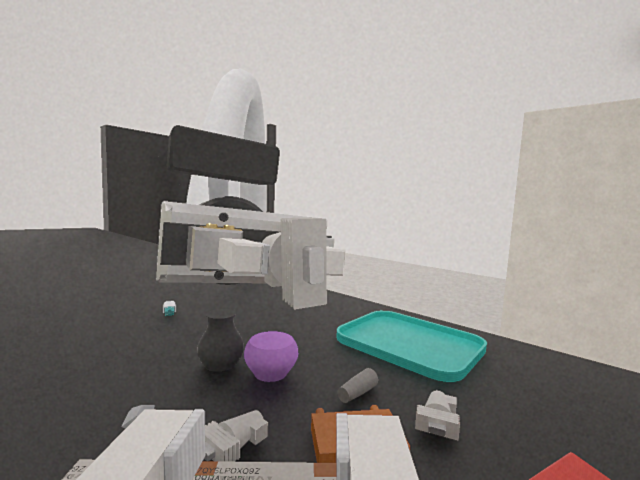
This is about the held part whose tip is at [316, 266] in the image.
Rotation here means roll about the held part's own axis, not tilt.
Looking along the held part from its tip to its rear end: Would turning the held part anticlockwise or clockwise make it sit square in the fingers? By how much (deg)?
7° clockwise
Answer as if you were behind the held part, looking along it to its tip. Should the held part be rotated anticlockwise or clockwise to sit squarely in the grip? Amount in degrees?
7° anticlockwise
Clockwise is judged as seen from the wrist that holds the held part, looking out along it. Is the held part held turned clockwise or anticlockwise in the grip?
Clockwise
